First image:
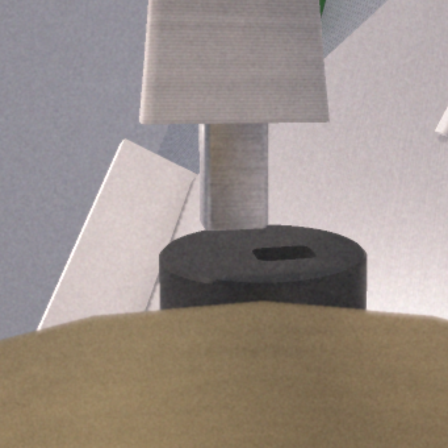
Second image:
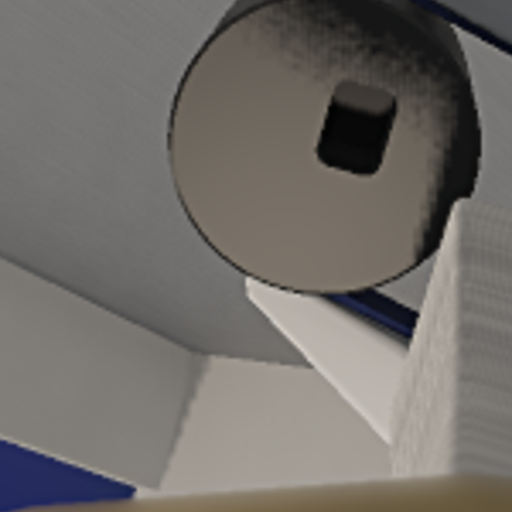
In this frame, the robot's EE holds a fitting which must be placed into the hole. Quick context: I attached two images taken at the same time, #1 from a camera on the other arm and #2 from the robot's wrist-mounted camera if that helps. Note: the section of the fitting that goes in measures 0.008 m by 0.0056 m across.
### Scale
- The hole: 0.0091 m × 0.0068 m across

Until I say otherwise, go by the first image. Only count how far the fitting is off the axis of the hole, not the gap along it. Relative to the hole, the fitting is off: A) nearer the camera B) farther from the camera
A
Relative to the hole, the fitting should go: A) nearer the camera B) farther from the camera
B
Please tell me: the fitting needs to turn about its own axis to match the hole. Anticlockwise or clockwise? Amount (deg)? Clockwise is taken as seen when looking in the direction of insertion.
0 degrees
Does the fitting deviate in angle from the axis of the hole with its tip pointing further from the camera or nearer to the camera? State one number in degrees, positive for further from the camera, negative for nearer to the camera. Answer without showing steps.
-3
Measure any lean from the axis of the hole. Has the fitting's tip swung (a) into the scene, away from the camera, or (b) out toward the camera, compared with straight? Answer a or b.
b
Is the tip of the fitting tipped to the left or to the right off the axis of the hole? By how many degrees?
0 degrees
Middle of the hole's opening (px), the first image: (284, 253)
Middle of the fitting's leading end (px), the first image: (233, 225)
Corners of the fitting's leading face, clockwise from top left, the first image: (198, 222), (260, 219), (270, 228), (204, 231)
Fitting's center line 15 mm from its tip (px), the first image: (233, 104)
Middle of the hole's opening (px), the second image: (356, 128)
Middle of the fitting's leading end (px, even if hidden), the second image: (470, 287)
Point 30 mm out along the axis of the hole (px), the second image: (347, 201)
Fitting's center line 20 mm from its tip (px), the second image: (470, 349)
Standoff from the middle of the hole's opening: 8.5 mm
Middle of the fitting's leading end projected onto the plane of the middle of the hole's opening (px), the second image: (467, 262)
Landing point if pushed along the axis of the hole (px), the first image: (234, 291)
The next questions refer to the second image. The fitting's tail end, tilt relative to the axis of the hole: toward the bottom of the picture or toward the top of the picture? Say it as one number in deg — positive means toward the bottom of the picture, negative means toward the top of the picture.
-1
